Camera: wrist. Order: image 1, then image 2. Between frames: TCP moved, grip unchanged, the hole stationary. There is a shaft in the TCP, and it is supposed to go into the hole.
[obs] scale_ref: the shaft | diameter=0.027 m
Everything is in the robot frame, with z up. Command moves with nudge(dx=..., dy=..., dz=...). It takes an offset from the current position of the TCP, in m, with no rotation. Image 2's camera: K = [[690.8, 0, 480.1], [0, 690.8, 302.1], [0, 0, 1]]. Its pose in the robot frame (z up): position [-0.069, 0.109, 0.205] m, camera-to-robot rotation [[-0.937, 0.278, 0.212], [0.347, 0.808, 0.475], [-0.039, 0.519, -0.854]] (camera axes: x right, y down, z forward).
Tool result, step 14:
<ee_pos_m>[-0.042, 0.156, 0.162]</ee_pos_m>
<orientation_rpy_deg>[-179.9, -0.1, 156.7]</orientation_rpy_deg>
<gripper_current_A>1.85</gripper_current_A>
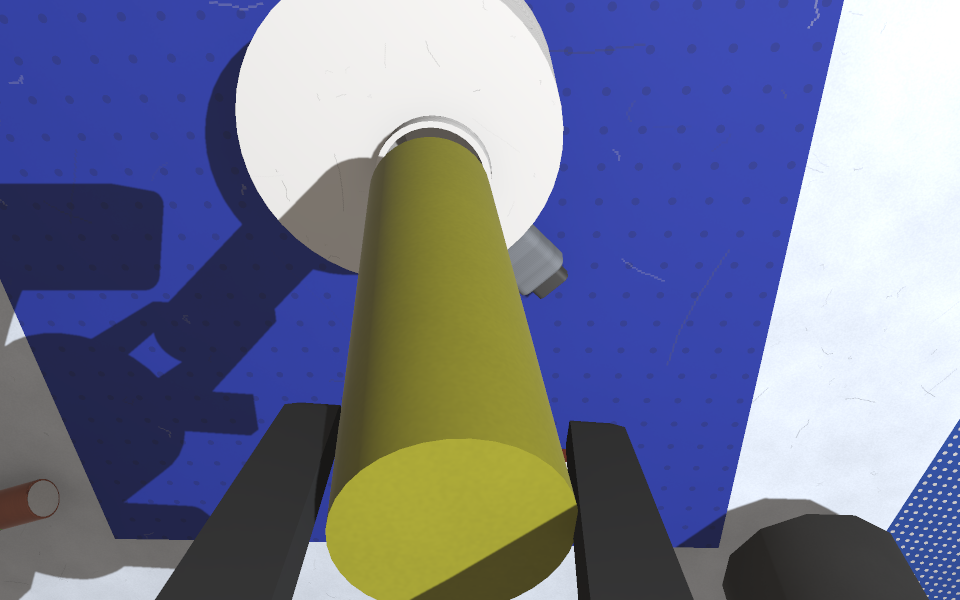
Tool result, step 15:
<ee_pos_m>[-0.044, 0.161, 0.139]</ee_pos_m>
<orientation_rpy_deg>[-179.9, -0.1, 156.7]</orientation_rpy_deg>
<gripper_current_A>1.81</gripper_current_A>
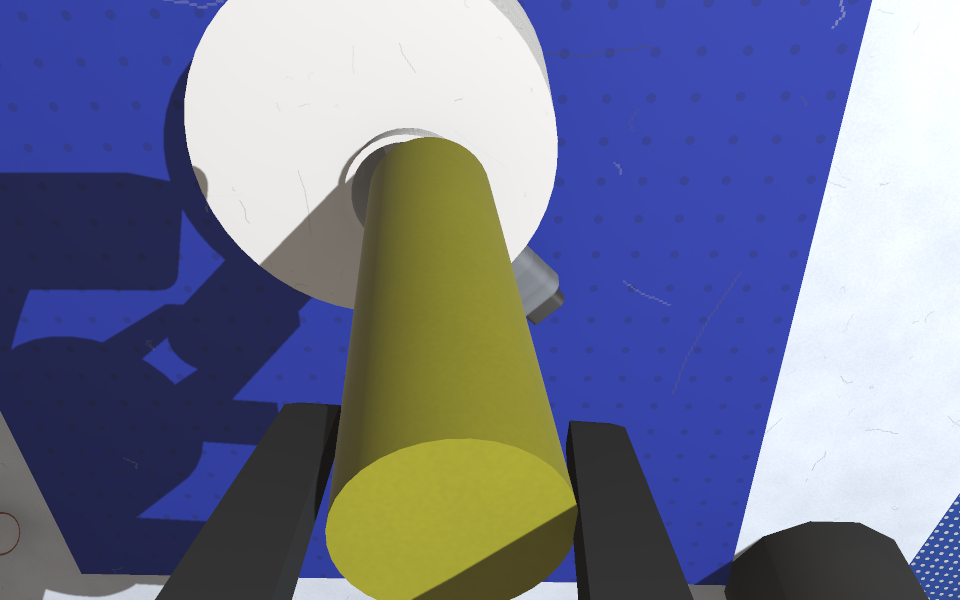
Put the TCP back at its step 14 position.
nudge(dx=0.002, dy=-0.005, dz=0.023)

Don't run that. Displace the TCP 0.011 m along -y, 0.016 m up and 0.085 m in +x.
nudge(dx=0.085, dy=-0.011, dz=0.016)
